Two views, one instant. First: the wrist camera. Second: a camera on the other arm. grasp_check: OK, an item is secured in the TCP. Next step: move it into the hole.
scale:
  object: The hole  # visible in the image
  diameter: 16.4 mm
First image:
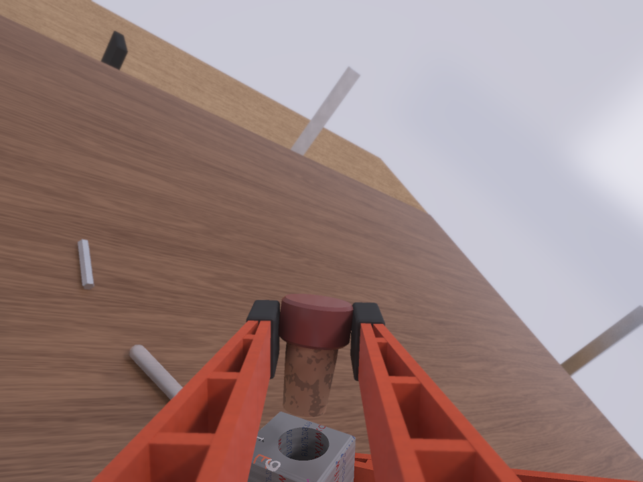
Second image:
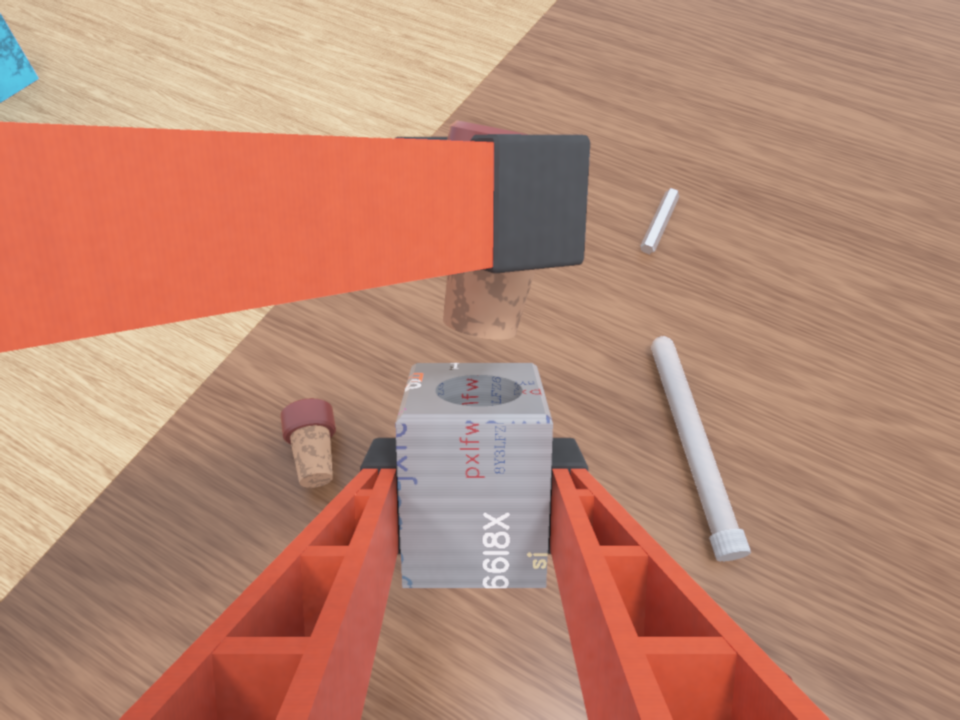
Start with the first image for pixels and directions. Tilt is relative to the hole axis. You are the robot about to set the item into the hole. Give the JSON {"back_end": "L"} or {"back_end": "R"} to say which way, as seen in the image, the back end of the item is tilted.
{"back_end": "R"}

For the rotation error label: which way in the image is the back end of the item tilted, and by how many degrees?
Right, 6°

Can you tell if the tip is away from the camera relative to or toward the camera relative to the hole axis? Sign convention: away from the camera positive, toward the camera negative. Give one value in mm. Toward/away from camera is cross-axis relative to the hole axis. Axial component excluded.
0

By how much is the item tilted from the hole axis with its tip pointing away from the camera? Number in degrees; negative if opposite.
-9

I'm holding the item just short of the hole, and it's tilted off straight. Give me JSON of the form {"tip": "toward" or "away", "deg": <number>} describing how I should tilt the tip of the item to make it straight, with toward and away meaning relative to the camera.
{"tip": "away", "deg": 9}
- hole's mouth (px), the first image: (303, 443)
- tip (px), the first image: (304, 407)
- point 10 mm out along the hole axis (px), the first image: (303, 414)
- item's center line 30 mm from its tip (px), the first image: (316, 312)
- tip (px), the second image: (479, 326)
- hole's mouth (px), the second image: (479, 389)
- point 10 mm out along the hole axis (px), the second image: (479, 338)
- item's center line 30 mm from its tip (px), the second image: (513, 156)
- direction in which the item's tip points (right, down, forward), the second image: [-0.19, 0.93, 0.33]
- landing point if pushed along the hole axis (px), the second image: (479, 389)
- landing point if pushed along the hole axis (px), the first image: (303, 443)

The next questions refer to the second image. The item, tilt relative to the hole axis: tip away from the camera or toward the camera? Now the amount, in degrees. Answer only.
away, 1°

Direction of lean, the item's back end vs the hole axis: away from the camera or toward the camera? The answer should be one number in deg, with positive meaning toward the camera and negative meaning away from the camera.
1
